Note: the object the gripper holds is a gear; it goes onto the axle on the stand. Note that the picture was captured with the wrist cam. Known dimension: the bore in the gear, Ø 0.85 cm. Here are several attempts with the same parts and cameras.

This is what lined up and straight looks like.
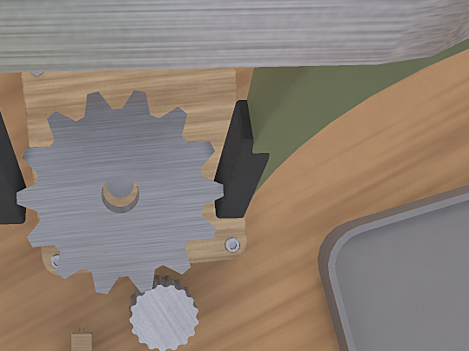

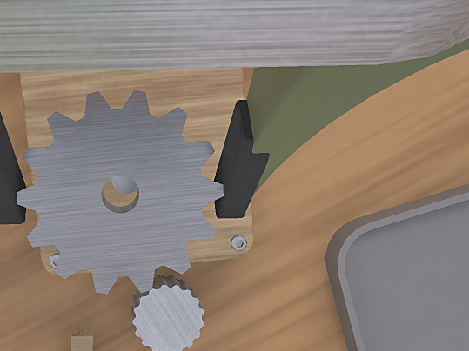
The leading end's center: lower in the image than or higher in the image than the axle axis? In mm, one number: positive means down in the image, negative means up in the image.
2
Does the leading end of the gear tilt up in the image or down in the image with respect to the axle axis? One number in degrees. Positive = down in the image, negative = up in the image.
0
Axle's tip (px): (126, 179)

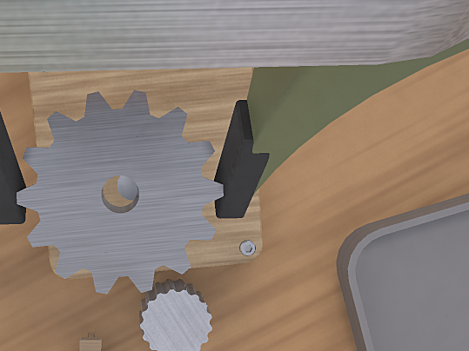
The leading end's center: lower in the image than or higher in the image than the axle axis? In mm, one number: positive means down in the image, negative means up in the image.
0
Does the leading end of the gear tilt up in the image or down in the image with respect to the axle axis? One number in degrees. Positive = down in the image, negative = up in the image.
0
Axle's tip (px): (131, 185)

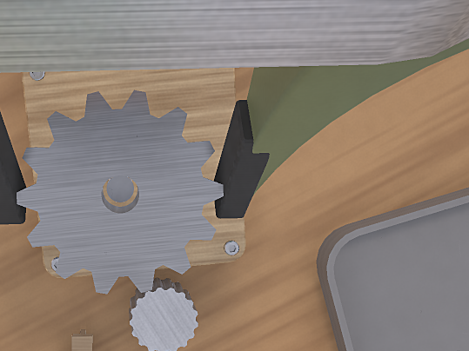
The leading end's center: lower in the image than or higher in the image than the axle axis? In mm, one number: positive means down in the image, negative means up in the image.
-1
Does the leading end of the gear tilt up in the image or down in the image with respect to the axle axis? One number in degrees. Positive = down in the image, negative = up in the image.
0
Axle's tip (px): (120, 188)

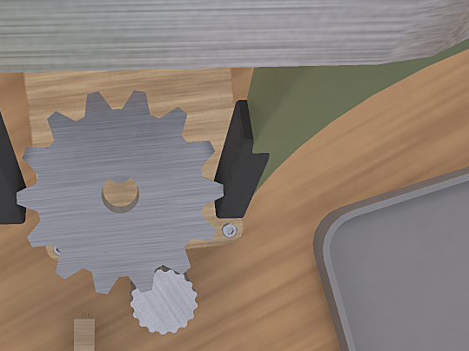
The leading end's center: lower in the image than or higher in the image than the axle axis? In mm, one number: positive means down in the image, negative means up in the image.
4
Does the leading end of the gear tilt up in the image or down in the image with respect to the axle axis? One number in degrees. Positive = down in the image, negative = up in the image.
0
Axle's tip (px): (119, 169)

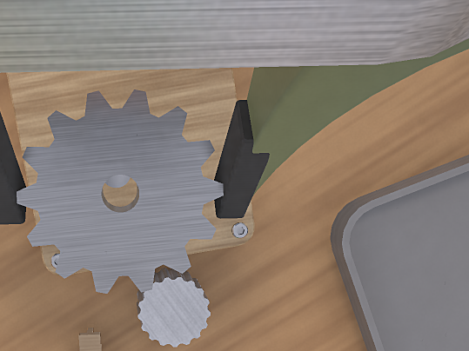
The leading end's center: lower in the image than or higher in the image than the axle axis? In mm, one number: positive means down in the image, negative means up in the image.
4
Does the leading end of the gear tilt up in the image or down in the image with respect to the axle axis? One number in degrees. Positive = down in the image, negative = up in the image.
1
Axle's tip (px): (116, 173)

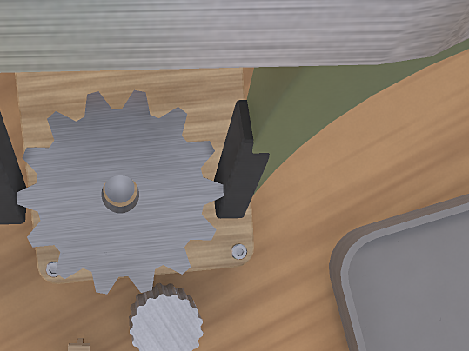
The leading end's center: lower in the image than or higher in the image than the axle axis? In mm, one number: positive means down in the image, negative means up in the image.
0
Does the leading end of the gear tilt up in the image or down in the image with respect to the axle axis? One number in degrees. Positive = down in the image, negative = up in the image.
0
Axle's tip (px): (119, 188)

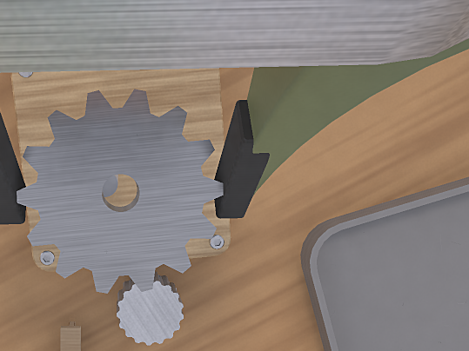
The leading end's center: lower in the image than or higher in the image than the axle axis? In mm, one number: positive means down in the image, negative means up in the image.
-1
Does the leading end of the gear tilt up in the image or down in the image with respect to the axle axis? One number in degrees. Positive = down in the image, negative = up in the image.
2
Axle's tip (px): (104, 183)
